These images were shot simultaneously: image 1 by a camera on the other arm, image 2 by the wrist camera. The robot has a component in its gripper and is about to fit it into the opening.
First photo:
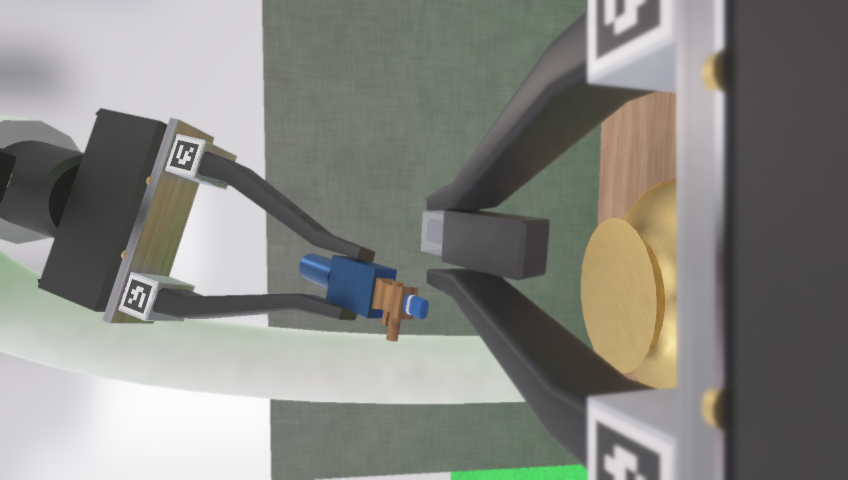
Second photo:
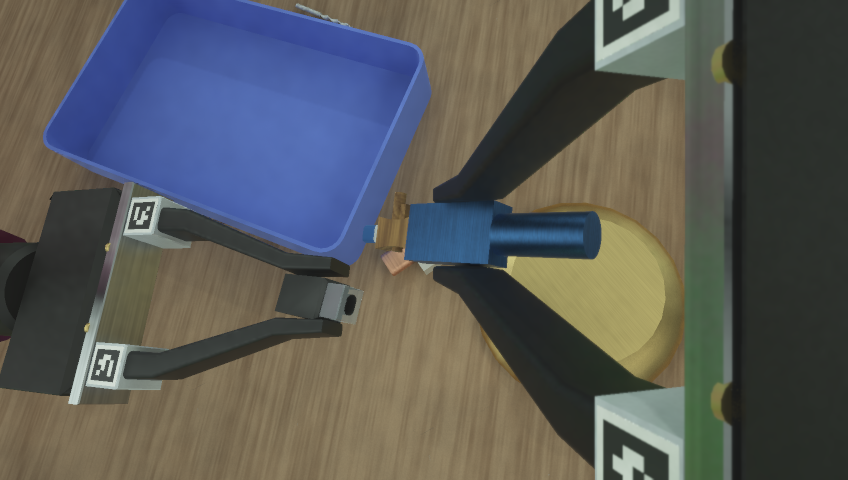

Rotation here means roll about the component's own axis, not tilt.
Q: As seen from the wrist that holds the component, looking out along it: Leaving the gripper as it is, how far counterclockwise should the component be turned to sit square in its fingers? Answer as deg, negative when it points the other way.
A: 10
